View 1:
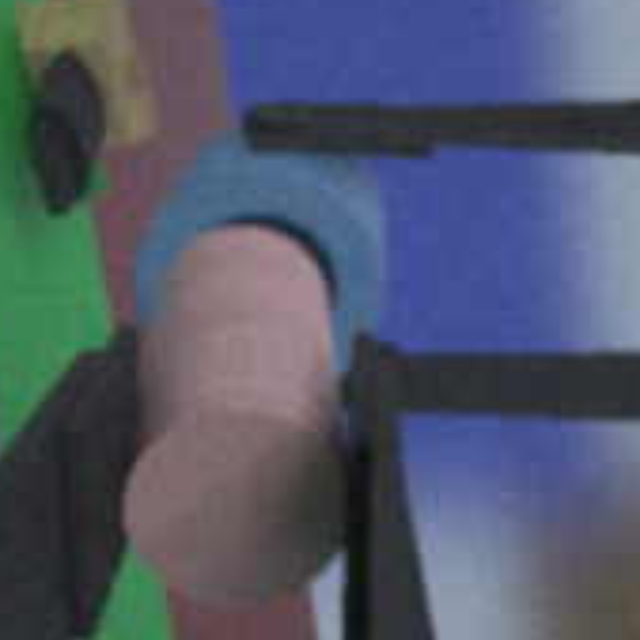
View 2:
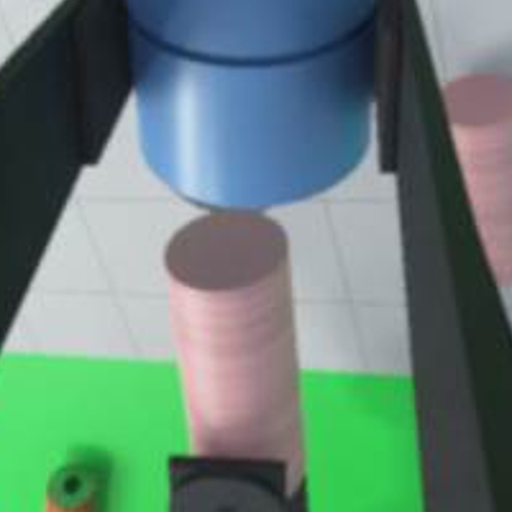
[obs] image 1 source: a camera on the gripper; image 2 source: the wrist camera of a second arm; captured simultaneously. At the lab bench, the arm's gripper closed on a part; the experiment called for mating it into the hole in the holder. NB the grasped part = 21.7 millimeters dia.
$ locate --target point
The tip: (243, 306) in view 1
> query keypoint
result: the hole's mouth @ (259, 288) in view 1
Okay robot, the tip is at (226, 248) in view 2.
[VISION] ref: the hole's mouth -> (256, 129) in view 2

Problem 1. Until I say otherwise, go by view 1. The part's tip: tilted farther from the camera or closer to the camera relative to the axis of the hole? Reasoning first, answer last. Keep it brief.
If it were straight, the part would be seen about 19° from end-on
It's seen about 22° from end-on
Its back end leans 22 - 19 = 3° farther from the camera, so its tip points closer to the camera
Final answer: closer

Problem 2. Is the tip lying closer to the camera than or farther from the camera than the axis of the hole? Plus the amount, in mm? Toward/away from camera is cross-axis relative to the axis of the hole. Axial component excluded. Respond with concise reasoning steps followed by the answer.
View 1: tip at (243, 306), hole at (259, 288)
View 2: tip at (226, 248), hole at (256, 129)
Let g be the gap along the axis, d the offset away from view 1's camera, and s the offset to the right in view 1
s ≈ -1.5 mm
In view 1 it looks 2.7 mm out along the axis: 0.31 g + 0.95 d + 0.01 s = 2.7
In view 2 it looks 20.1 mm out along the axis: 0.79 g - 0.08 d + 0.61 s = 20.1
Solving: g = 26.0 mm, d = -5.6 mm
Final answer: 5.6 mm closer
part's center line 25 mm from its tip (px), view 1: (241, 390)
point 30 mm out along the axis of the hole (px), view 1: (240, 357)
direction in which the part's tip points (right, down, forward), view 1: [-0.08, -0.41, 0.91]
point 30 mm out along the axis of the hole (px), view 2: (259, 266)
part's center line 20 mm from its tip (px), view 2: (236, 337)
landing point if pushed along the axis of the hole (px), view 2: (221, 128)
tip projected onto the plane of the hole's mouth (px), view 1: (260, 251)

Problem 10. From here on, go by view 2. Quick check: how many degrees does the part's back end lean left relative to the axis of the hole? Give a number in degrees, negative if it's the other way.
-4

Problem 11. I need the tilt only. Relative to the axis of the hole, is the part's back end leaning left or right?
right
